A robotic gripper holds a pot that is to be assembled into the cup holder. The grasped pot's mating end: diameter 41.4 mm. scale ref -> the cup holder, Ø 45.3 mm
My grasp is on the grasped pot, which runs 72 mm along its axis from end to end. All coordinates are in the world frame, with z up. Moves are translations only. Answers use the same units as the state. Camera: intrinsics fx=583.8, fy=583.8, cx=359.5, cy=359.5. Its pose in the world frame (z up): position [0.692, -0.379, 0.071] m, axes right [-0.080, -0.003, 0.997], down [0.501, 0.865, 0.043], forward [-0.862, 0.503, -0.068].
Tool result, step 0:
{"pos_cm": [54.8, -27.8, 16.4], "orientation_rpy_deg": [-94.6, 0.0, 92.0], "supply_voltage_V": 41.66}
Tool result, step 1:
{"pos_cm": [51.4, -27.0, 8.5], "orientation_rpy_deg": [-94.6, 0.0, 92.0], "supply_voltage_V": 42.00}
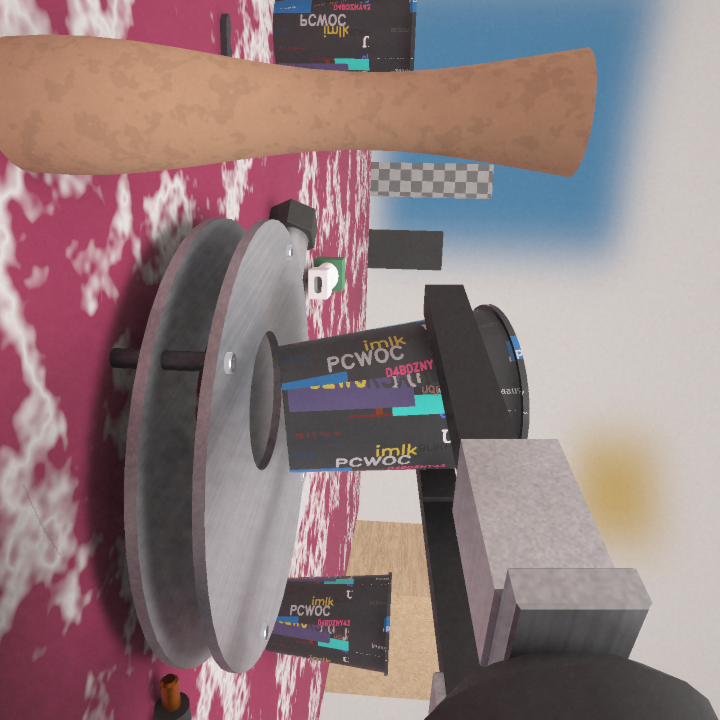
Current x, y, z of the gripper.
[51.4, -27.0, 8.5]

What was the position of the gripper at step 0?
[54.8, -27.8, 16.4]

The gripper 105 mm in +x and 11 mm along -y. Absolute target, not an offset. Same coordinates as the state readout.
[61.9, -28.1, 8.5]
